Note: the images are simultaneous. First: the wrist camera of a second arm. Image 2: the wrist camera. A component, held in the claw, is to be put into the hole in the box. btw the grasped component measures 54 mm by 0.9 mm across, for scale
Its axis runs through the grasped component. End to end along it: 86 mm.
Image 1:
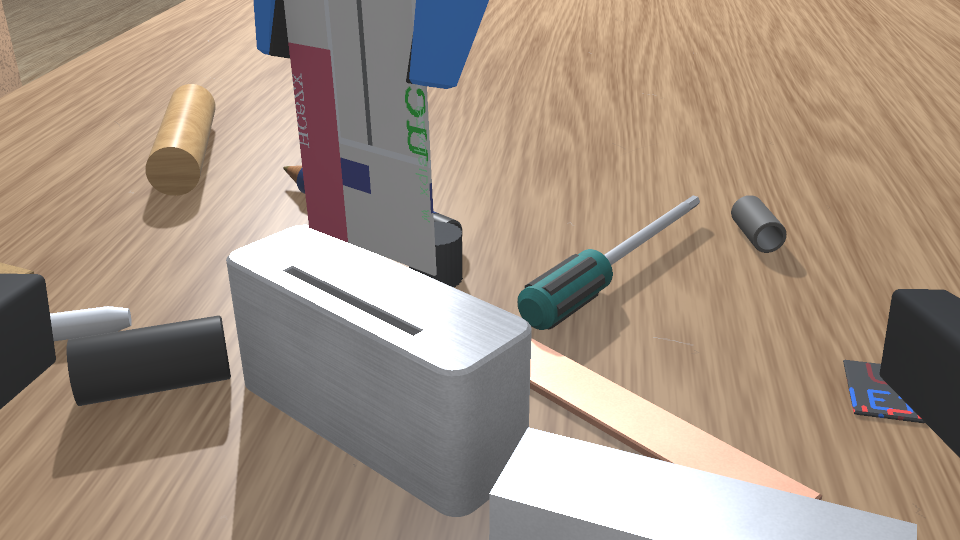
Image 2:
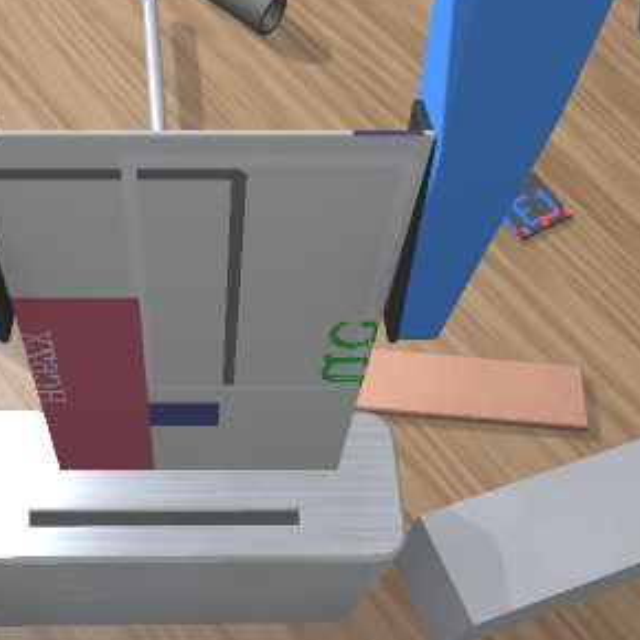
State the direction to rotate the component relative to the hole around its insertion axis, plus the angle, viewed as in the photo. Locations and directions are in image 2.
counterclockwise, 1.8°
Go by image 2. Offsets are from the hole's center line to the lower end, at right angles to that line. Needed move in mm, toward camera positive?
4.7 mm
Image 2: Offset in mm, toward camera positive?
-4.7 mm
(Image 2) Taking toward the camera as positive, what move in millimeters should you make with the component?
4.7 mm
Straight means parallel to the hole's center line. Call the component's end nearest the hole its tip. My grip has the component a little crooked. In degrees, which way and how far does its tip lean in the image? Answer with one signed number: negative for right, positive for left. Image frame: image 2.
-4.0°
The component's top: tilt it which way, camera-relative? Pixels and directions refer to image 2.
Toward the camera.
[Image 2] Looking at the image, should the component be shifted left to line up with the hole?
Yes
